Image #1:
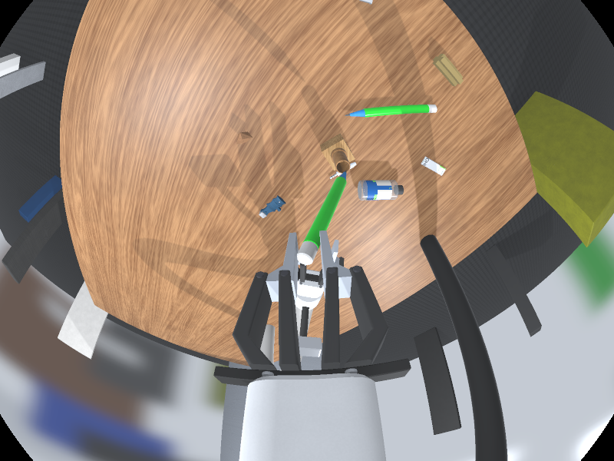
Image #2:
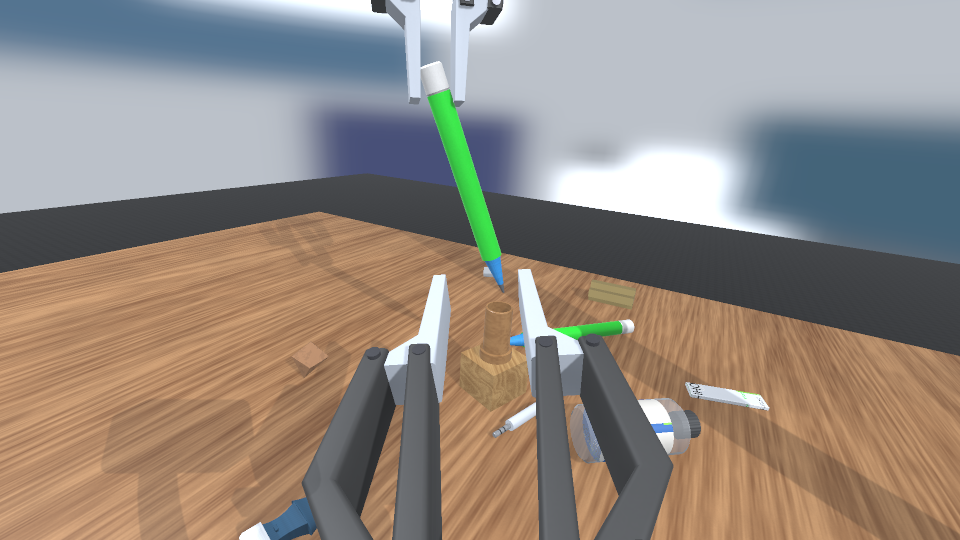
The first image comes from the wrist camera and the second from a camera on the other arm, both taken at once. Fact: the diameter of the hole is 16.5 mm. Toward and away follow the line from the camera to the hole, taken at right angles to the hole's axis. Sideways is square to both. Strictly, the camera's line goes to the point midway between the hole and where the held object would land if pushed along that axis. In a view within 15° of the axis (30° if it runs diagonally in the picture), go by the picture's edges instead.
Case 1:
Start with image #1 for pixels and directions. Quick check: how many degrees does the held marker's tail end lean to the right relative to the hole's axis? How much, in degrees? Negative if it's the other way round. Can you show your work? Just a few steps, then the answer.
Leading end at [346, 170]
50 mm back along its center line: [336, 192]
If it were straight, that would be at [353, 192]
The difference has a component of 16.9 px to the left
At about 0.96 px/mm, that's 16.9 / 0.96 = 17.6 mm
Its tail end leans asin(17.6 / 50) = 21° that way, so its leading end points to the right
Final answer: -21
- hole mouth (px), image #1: [343, 167]
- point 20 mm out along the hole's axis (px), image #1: [345, 174]
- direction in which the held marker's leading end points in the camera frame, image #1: [0.34, -0.65, 0.67]
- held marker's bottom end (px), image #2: [503, 292]
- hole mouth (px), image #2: [499, 306]
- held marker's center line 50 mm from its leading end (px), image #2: [481, 225]
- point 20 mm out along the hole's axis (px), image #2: [501, 279]
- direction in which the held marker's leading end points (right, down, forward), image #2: [0.30, 0.86, 0.42]
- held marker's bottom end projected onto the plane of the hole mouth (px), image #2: [502, 306]
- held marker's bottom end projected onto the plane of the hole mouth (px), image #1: [344, 166]
